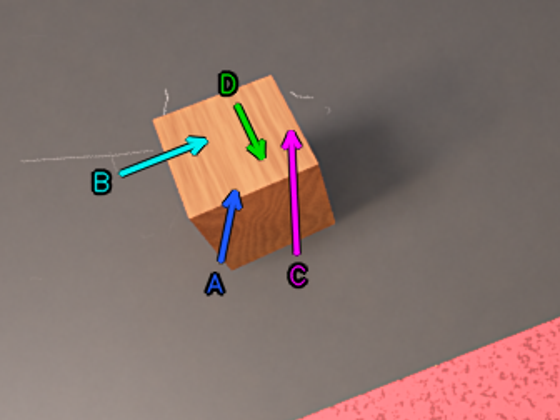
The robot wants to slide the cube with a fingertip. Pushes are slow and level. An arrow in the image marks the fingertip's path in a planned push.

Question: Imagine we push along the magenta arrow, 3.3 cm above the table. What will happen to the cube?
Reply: It slides, and turns counterclockwise by about 35° (seen from above).
